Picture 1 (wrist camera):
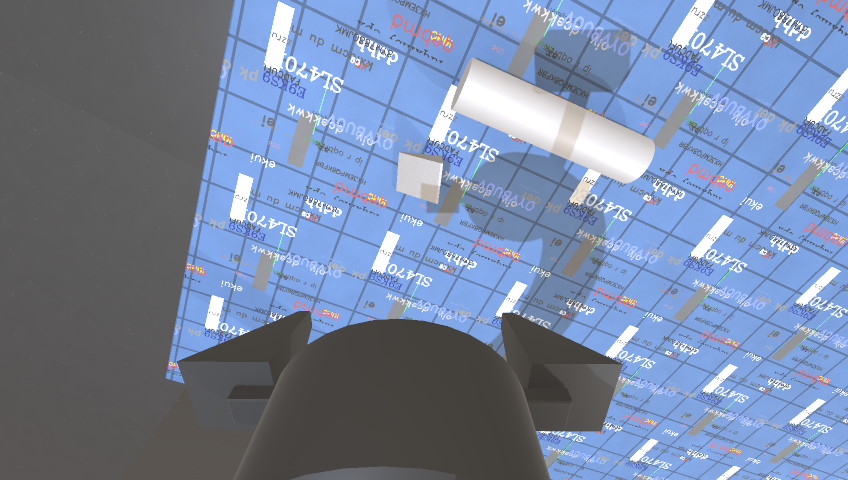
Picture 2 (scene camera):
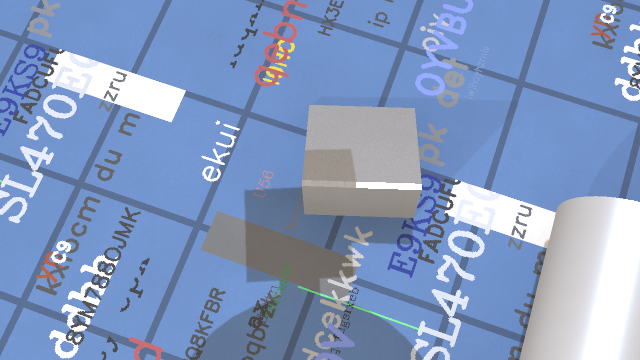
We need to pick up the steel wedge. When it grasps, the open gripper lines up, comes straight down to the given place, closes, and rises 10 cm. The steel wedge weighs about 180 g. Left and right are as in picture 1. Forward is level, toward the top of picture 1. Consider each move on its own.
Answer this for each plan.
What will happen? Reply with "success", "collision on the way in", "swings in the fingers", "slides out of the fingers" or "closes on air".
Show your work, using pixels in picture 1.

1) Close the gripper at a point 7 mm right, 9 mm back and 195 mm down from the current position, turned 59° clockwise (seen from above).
Open fingertips: [398, 154] and [445, 228]
Their height above the table: 18 mm
Way in: clear.
The fingers overlap it by 8 mm from their tips.
They meet a corner or a slope.
That's too steep for friction to hold.
Answer: slides out of the fingers

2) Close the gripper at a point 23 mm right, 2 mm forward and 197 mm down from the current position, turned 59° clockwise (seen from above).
Open fingertips: [416, 141] and [461, 217]
Their height above the table: 17 mm
Way in: clear.
The fingers overlap it by 11 mm from their tips.
They meet a corner or a slope.
That's too steep for friction to hold.
Answer: slides out of the fingers
